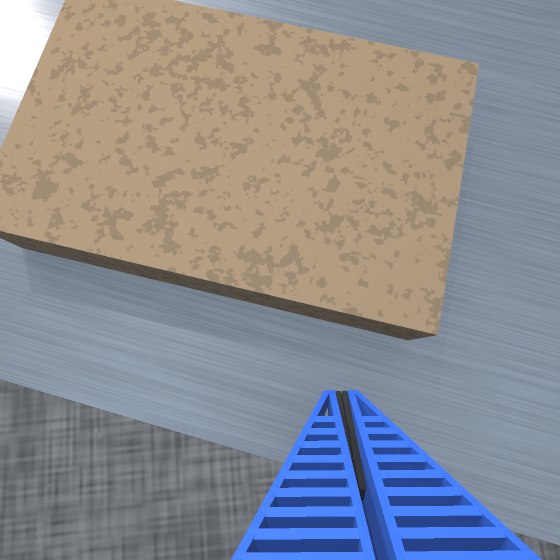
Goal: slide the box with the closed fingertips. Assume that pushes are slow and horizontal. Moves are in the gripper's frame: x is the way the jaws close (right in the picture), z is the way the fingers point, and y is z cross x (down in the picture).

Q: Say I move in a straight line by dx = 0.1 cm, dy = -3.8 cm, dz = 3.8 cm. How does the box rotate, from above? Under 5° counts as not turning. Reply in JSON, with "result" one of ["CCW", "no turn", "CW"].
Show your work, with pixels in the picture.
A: The push goes from [340, 396] to [338, 216].
In the picture, it goes mostly up.
The center of mass is at [241, 159].
The push's line passes right of the center of mass.
Pushing up, right of the center of mass, turns it counterclockwise.
Answer: {"result": "CCW"}

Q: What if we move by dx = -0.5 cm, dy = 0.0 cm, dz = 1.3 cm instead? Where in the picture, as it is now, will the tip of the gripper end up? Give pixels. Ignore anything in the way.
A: [319, 364]

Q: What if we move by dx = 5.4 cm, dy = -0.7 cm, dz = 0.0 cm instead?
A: [539, 378]

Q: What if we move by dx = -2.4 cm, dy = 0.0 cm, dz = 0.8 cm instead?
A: [255, 375]
